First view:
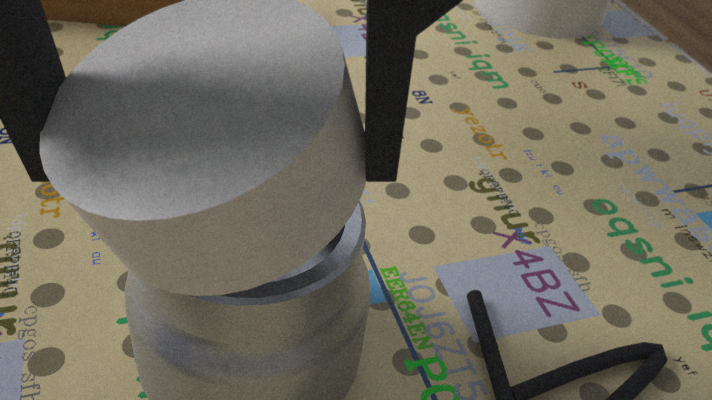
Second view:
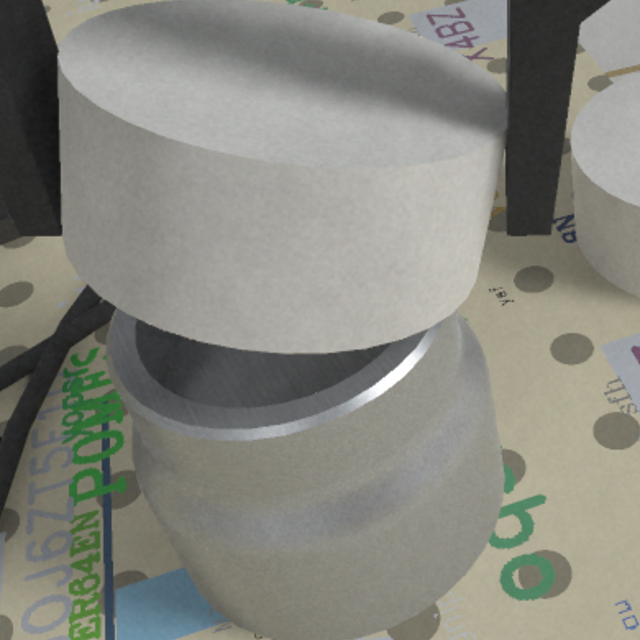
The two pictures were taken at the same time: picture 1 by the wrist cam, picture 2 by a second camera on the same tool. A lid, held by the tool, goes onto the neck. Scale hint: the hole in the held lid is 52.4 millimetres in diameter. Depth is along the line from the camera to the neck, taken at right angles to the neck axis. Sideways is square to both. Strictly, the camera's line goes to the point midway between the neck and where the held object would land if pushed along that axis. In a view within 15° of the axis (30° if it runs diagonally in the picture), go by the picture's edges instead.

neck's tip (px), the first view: (250, 211)
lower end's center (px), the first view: (235, 175)
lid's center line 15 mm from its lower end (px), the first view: (209, 126)
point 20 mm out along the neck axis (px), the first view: (250, 137)
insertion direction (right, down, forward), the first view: [-0.10, 0.75, 0.65]
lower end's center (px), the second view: (281, 235)
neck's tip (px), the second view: (278, 297)
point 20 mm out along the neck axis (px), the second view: (241, 188)
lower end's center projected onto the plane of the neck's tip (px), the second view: (299, 291)
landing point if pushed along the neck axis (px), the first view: (236, 214)

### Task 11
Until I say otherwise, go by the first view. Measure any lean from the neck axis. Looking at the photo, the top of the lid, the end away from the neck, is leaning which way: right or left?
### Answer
left

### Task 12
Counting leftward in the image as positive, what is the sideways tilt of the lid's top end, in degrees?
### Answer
18°

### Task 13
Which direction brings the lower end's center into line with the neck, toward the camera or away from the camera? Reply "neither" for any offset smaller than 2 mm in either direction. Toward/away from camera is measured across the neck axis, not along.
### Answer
neither

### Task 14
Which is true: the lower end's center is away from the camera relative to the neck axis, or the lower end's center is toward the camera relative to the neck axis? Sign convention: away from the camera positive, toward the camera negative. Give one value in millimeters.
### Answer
-0.7

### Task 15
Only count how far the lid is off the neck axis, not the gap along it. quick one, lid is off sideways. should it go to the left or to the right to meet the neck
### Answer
to the right

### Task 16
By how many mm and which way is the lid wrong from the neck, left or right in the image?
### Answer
3.1 mm left

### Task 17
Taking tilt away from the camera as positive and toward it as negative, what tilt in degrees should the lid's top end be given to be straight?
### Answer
+10°

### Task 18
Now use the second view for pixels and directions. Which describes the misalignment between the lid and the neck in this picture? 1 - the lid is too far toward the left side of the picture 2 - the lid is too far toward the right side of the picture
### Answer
2

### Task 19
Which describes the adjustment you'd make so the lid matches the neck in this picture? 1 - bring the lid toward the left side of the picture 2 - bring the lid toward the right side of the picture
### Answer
1
